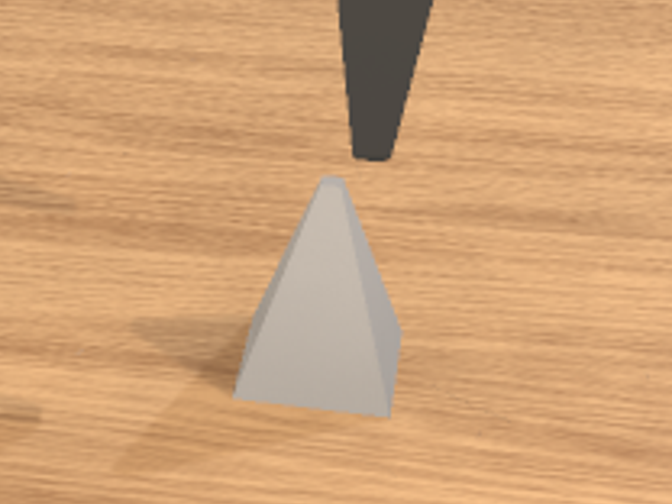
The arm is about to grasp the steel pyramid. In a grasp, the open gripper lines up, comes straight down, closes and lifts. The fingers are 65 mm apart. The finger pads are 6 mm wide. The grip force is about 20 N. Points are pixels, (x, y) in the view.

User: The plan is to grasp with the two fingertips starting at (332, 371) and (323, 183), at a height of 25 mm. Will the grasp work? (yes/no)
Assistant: yes
